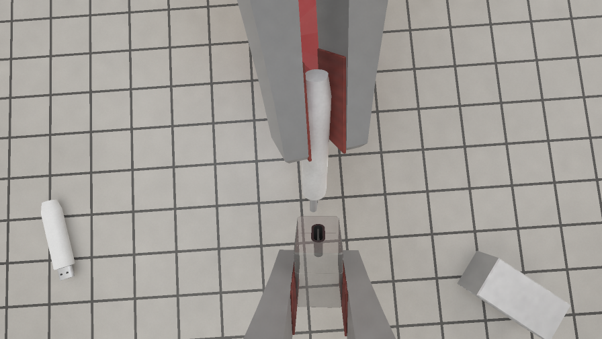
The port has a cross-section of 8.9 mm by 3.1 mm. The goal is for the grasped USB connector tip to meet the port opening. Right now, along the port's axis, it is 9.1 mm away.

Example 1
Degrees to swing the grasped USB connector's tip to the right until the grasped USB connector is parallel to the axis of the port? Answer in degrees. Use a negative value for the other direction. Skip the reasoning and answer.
1

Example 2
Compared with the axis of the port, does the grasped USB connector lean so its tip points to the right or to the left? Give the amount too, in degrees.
left, 1 degree

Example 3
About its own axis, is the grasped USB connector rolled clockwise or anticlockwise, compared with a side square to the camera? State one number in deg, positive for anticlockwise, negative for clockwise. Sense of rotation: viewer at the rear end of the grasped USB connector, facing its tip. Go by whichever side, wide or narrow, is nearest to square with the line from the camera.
-8

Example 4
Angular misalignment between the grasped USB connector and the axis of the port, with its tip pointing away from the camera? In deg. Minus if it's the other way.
18

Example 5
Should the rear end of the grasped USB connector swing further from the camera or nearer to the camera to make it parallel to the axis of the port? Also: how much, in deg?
further, 18 degrees

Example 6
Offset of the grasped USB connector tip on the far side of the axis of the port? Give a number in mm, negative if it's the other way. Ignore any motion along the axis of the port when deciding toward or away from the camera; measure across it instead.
4.8

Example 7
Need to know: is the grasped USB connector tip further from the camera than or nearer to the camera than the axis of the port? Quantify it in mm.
further, 4.8 mm

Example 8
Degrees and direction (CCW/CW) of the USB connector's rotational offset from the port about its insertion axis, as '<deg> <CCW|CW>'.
8 CW

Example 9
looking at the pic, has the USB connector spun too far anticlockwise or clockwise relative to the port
clockwise

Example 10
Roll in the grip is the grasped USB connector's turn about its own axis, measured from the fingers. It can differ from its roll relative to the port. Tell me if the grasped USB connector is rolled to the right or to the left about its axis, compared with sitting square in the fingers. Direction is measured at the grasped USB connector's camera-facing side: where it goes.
left
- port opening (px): [318, 232]
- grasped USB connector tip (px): [314, 203]
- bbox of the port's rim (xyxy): [313, 225, 322, 240]
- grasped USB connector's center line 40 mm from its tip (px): [315, 102]
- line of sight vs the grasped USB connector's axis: 41 degrees
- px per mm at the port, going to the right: 2.8
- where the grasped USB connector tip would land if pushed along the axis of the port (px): [314, 224]
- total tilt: 18 degrees
